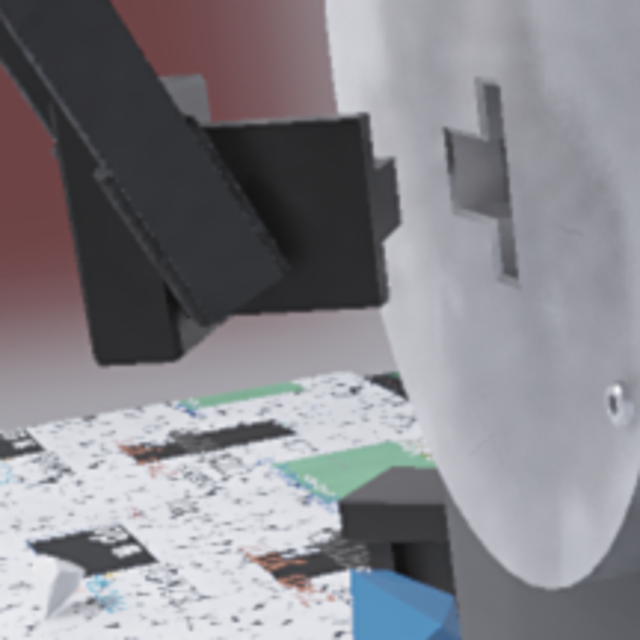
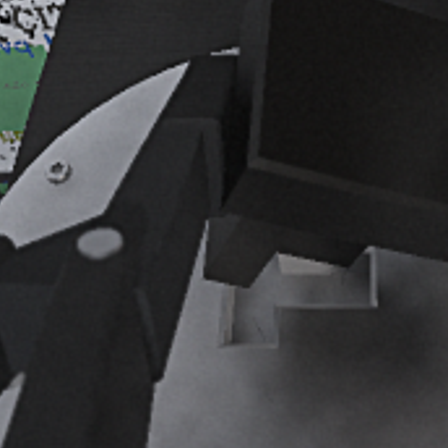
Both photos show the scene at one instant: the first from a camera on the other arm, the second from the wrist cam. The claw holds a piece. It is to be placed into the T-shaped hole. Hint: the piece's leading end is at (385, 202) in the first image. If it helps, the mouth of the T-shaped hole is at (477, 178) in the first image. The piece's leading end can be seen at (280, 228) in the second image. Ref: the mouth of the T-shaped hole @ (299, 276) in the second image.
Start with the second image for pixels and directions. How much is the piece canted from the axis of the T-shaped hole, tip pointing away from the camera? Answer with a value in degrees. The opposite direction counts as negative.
6
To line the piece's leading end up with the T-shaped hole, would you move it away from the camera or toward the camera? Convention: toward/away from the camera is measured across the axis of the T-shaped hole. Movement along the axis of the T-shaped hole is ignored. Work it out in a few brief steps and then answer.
The second image: tip at (280, 228), T-shaped hole at (299, 276)
The first image: tip at (385, 202), T-shaped hole at (477, 178)
Let g be the gap along the axis, d the offset away from the second image's camera, and s the offset to the right in the second image
s ≈ -2.0 mm
In the second image it looks 9.0 mm out along the axis: 0.48 g + 0.87 d + 0.01 s = 9.0
In the first image it looks 14.1 mm out along the axis: 0.95 g - 0.02 d + 0.31 s = 14.1
Solving: g = 15.5 mm, d = 1.8 mm
Answer: Toward
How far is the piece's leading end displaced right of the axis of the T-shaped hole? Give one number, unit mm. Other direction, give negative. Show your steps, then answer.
Tip at (280, 228), T-shaped hole at (299, 276)
Gap along the axis ≈ 15.4 mm
Pushed straight in, it lands at (287, 270)
Its miss has a component of 10.2 px left
Scale that way ≈ 5.18 px/mm
Offset = 10.2 / 5.18 = 2.0 mm
Answer: -2.0
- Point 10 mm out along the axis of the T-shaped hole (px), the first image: (414, 186)
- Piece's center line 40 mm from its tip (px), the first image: (122, 217)
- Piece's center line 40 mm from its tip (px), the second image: (376, 96)
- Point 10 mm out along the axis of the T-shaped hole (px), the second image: (295, 250)
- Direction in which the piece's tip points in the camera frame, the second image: [-0.41, 0.61, 0.68]
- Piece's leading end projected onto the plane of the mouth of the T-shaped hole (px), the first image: (483, 189)
